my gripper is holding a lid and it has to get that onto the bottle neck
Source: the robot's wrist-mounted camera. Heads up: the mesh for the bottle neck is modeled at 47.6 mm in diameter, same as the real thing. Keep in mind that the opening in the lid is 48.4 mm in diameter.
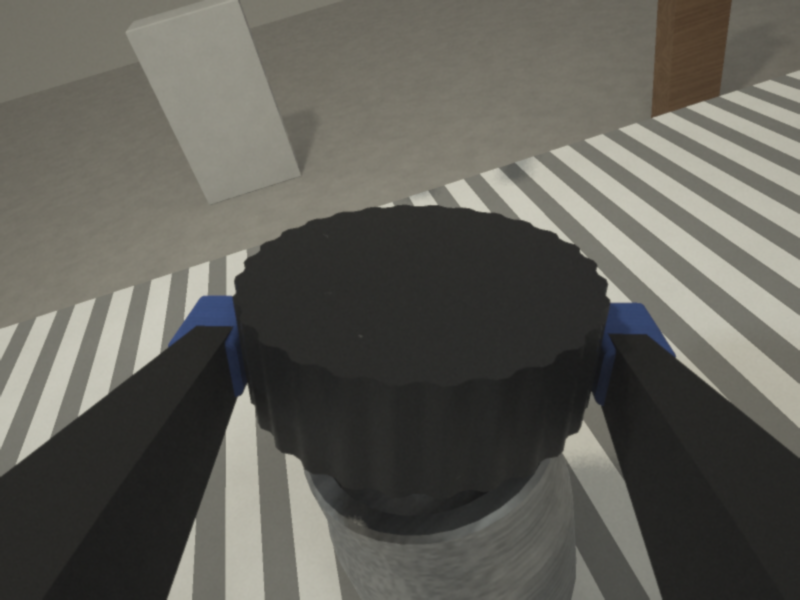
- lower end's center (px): [417, 366]
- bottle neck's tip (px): [423, 417]
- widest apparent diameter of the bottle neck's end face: 250 px
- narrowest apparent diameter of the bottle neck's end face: 196 px
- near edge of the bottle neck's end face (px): [455, 529]
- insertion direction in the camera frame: [0.22, 0.76, 0.61]
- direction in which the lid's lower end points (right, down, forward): [0.00, 0.86, 0.51]
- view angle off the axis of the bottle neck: 40.4 deg
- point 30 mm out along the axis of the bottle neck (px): [386, 292]
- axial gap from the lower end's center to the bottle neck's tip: 15.1 mm
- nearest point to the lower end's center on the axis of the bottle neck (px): [406, 360]
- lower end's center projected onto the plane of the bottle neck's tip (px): [434, 423]
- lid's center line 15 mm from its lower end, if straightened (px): [398, 296]

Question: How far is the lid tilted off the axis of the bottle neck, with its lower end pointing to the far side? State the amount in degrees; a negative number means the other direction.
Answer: -6.0

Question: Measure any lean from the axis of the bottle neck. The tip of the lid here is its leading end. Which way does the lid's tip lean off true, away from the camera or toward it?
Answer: Toward

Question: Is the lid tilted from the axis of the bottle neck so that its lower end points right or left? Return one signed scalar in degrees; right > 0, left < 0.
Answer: -13.6

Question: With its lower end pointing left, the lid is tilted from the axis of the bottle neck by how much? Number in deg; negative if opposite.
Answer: +13.6

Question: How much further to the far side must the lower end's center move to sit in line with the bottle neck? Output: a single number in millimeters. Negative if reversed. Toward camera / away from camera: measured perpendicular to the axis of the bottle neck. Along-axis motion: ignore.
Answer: +2.0
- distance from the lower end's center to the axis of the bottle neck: 2.5 mm
